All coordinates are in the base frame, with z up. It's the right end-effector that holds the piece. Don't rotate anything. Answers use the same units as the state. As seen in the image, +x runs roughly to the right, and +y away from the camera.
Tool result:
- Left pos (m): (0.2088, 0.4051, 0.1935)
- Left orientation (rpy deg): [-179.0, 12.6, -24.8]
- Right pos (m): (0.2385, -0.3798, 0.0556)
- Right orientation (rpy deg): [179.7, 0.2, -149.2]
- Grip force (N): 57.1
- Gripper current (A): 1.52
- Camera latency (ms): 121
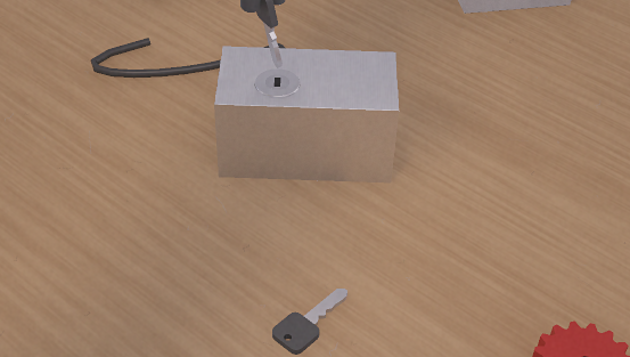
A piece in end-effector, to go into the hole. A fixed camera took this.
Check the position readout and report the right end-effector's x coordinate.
0.2385 m
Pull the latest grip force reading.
57.1 N
